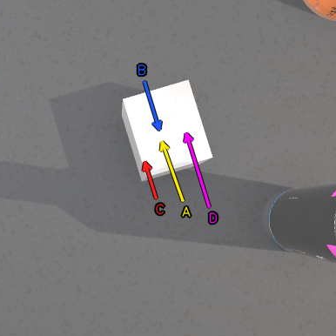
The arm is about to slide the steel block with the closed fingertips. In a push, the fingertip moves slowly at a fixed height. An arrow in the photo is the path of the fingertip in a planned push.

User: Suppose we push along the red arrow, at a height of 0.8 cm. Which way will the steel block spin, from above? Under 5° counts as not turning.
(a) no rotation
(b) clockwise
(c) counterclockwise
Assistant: b
